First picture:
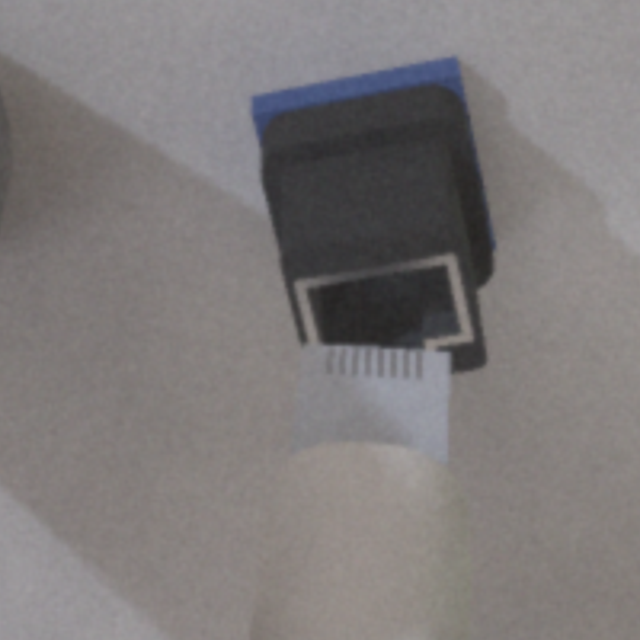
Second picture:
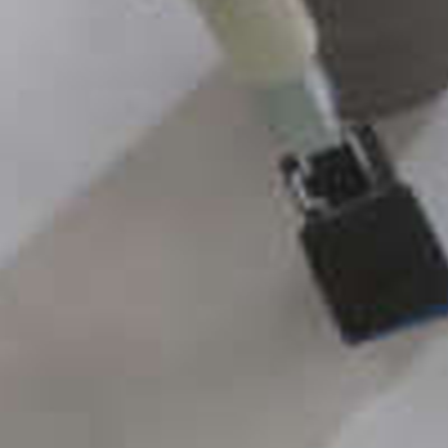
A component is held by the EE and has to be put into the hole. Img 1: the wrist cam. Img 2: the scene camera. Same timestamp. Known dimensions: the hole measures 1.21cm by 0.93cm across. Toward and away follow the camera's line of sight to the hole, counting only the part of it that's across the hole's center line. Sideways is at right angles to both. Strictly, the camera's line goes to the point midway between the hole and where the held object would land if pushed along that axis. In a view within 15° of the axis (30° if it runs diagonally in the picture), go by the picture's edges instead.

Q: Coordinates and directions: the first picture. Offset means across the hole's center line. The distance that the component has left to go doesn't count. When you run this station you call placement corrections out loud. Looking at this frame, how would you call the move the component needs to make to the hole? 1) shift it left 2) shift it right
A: 2

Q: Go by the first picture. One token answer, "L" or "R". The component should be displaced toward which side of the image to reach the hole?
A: R

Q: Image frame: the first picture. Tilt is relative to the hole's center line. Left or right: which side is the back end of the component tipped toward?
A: Left

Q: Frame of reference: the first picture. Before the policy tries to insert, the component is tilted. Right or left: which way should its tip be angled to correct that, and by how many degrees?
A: Left, 4 degrees

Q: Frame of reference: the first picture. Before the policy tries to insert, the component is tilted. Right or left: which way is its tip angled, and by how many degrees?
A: Right, 4 degrees

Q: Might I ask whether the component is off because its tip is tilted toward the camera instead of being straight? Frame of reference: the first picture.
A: Yes

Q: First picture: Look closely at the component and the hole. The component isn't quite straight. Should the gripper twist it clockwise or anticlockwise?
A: anticlockwise

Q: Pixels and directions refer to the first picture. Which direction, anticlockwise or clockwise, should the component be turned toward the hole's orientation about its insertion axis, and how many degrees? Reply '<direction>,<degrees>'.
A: anticlockwise,12

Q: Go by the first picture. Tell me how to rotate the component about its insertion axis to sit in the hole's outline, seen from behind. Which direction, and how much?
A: Counterclockwise, 12 degrees
